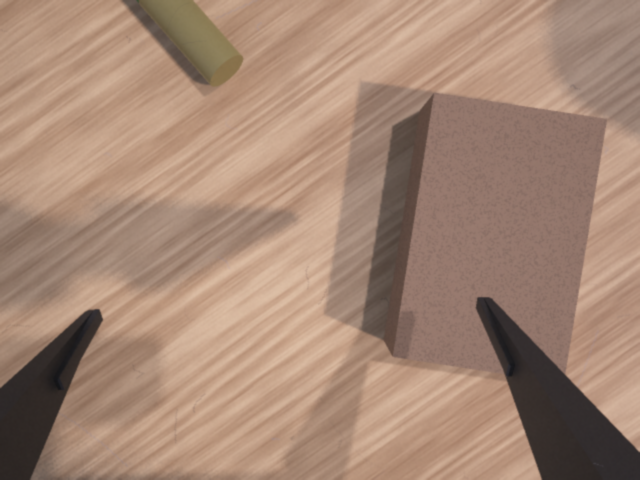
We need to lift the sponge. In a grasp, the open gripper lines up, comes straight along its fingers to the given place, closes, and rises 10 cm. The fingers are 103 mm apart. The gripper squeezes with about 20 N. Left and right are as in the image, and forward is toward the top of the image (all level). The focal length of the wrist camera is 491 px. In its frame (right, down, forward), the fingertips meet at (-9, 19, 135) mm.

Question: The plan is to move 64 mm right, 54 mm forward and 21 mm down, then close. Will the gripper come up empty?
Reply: Yes.

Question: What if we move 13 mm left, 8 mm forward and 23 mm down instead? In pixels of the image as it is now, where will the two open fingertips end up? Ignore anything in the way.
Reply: (94, 277) and (413, 266)

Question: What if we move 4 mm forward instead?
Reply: (103, 300) and (477, 288)

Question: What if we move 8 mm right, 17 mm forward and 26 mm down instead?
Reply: (163, 249) and (477, 239)
